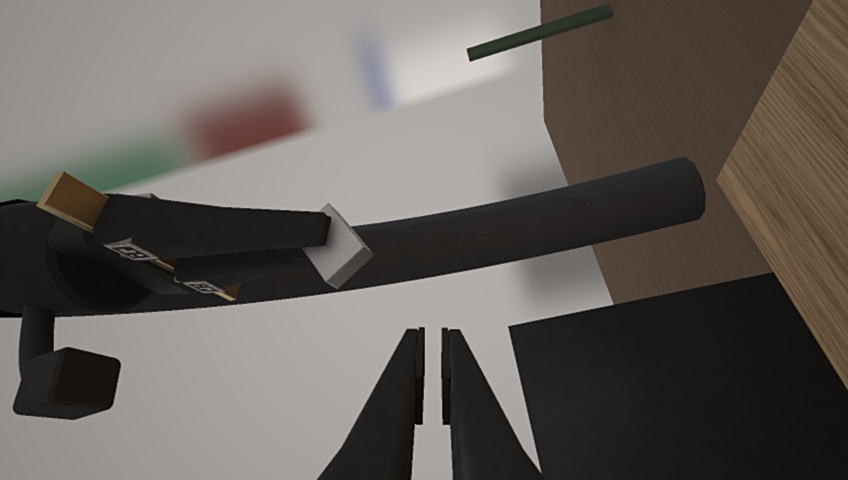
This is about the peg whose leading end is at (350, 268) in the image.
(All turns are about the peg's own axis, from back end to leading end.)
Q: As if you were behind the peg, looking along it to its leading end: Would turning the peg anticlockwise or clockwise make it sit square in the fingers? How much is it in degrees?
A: anticlockwise, 4°

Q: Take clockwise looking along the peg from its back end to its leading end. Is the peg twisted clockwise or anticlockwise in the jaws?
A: clockwise

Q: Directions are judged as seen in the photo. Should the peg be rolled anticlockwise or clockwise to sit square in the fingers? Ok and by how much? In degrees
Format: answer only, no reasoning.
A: clockwise, 4°
